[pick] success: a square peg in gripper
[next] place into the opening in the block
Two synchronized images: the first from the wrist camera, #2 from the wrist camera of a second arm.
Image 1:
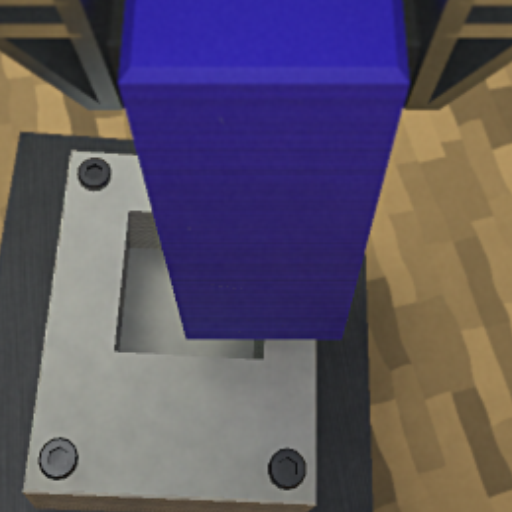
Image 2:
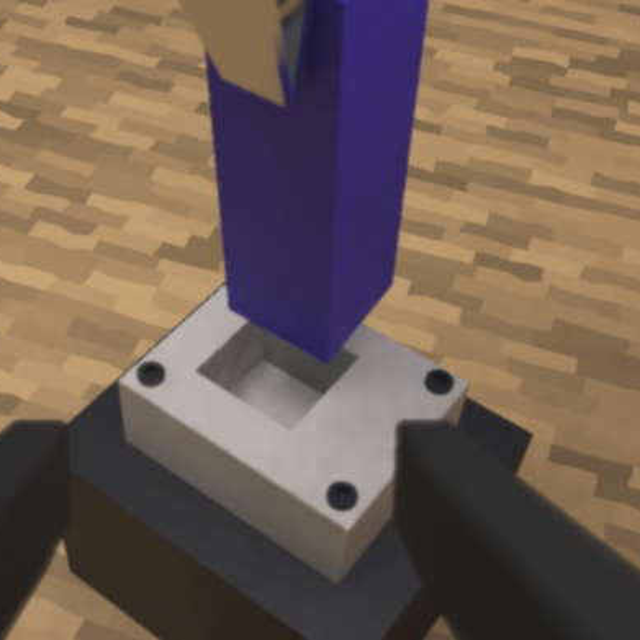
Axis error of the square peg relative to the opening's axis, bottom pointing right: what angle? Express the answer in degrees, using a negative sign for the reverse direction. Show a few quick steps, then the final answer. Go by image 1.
Bottom at (263, 265)
50 mm back along its center line: (263, 150)
If it were straight, that would be at (302, 150)
The difference has a component of 37.3 px left
At about 7.05 px/mm, that's 37.3 / 7.05 = 5.3 mm
Its rear end leans asin(5.3 / 50) = 6° that way, so its bottom points right
=> 6
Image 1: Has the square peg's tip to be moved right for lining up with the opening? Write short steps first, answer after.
Bottom at (263, 265), opening at (194, 282)
Gap along the axis ≈ 11.7 mm
Pushed straight in, it lands at (257, 285)
Its miss has a component of 62.1 px right
Scale that way ≈ 5.11 px/mm
Offset = 62.1 / 5.11 = 12.2 mm
=> no
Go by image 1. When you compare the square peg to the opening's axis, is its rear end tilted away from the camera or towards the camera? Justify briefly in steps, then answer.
If it were straight, the square peg would be seen about 20° from end-on
It's seen about 19° from end-on
Its rear end leans 20 - 19 = 1° towards the camera, so its bottom points away from the camera
=> towards
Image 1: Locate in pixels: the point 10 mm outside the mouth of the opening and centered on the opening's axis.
(196, 265)
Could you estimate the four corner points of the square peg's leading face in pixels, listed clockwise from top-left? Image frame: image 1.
(198, 202), (329, 202), (334, 334), (193, 334)
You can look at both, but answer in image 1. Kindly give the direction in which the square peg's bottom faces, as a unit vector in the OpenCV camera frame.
[0.00, 0.51, 0.86]
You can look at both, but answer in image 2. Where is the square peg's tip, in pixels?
(310, 300)
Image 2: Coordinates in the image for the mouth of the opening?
(277, 363)
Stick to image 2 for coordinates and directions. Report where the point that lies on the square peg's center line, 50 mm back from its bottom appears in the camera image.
(314, 140)
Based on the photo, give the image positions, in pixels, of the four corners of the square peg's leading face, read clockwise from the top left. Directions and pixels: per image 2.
(296, 243), (385, 289), (325, 361), (235, 311)
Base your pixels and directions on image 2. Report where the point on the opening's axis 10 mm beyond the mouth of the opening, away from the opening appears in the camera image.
(279, 336)
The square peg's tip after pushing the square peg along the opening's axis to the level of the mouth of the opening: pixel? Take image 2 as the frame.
(307, 333)
